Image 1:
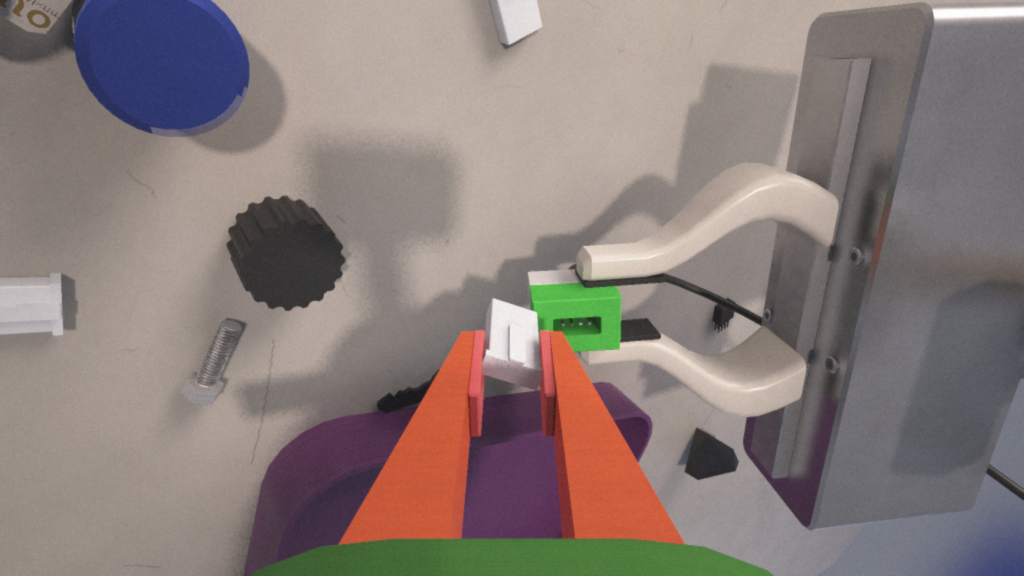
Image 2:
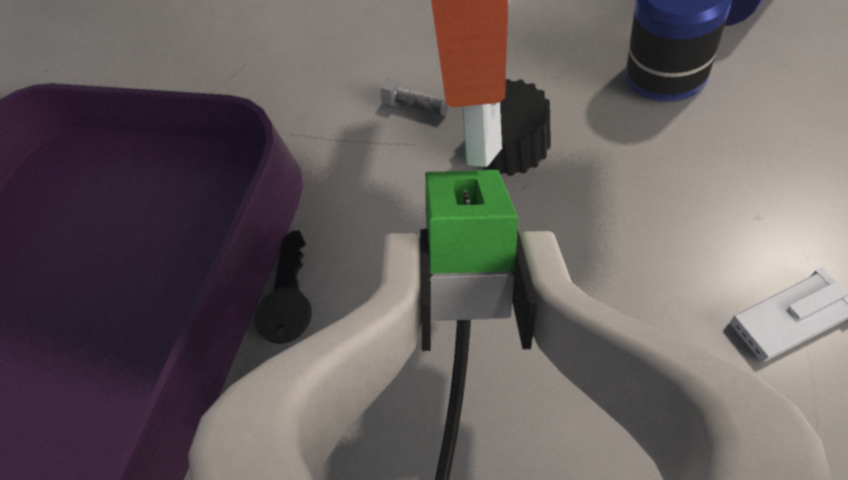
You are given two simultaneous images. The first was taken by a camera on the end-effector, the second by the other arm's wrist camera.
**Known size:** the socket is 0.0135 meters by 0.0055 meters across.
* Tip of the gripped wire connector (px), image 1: (511, 312)
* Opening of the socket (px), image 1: (577, 326)
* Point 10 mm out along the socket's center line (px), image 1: (582, 343)
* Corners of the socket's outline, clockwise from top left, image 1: (552, 318), (601, 316), (601, 334), (553, 336)
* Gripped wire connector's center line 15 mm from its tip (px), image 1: (511, 342)
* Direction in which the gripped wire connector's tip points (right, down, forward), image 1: [0.00, -0.47, 0.88]
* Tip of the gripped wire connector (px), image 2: (484, 157)
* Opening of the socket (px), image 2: (467, 191)
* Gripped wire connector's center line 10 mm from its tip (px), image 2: (482, 114)
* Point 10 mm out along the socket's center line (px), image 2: (468, 144)
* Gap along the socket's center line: 0.8 mm
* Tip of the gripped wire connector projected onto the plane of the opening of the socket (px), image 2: (484, 160)
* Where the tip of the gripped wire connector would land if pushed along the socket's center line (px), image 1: (511, 311)
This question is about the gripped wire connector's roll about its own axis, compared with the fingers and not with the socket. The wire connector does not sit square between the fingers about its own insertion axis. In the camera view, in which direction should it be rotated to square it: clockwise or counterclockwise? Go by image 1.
Counterclockwise
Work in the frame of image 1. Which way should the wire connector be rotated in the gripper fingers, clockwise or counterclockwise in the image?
Counterclockwise
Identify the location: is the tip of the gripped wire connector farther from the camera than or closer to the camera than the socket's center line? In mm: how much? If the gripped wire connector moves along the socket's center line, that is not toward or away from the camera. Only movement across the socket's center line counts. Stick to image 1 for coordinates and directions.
8.2 mm closer
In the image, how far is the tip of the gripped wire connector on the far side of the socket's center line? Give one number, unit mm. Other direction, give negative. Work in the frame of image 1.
-8.2
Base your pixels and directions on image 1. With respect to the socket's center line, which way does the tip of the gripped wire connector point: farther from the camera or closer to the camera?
Closer
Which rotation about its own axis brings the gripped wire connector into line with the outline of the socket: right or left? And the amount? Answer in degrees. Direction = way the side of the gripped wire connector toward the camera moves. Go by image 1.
23° left
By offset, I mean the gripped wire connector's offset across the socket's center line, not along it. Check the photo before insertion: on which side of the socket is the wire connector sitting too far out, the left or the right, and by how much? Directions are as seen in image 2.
The right, 3.5 mm
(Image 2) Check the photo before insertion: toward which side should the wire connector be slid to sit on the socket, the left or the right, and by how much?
The left, 3.5 mm
